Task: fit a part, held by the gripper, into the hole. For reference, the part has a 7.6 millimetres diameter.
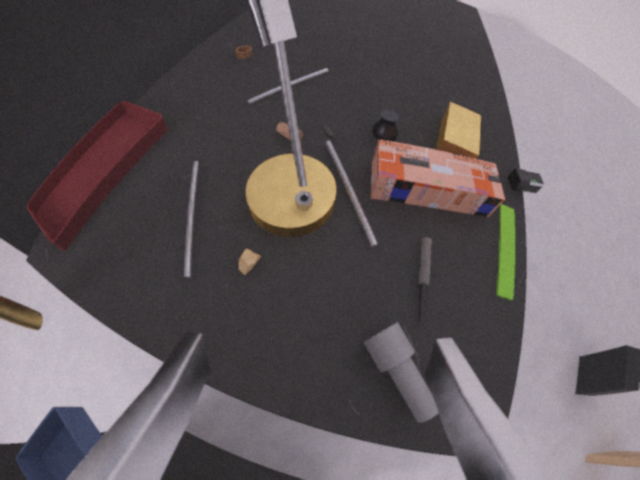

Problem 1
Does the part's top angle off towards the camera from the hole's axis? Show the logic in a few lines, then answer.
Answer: If it were straight, the part would be seen about 36° from end-on
It's seen about 66° from end-on
Its top leans 66 - 36 = 30° away from the camera, so its bottom points towards the camera
Answer: no
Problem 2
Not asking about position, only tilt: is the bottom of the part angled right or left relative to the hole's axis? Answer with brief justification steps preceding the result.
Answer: Bottom at (303,185)
50 mm back along its center line: (293,129)
If it were straight, that would be at (303,145)
The difference has a component of 10.0 px left
At about 1.32 px/mm, that's 10.0 / 1.32 = 7.6 mm
Its top leans asin(7.6 / 50) = 9° that way, so its bottom points right
Answer: right
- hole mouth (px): (304,197)
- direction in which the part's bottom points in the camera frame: [0.13, 0.81, 0.57]
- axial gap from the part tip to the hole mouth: 19.1 mm
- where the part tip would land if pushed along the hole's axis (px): (303,197)
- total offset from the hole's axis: 0.8 mm
